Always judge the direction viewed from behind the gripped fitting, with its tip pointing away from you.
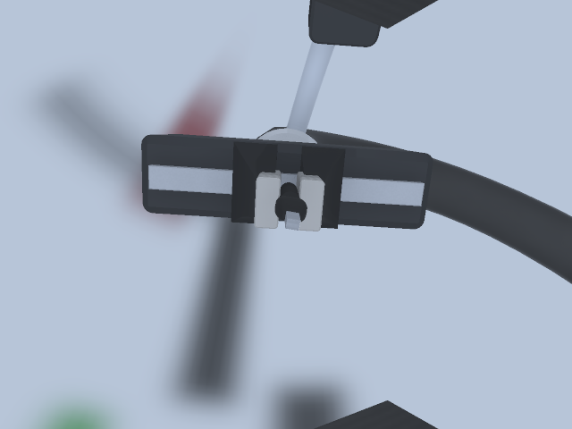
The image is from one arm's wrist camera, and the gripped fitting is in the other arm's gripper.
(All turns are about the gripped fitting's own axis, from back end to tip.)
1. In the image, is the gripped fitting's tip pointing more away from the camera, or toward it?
toward
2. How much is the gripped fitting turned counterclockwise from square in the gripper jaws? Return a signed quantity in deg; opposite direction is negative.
6
